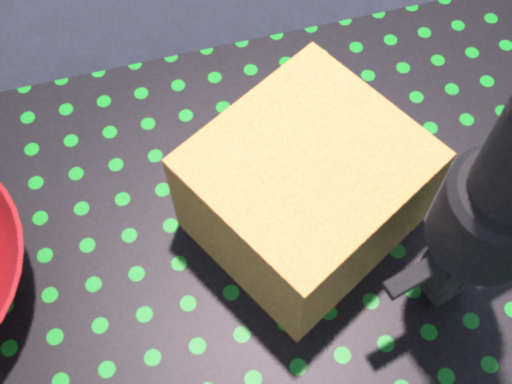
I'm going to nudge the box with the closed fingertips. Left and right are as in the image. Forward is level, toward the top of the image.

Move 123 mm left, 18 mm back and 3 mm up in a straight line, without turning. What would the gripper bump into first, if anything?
The box
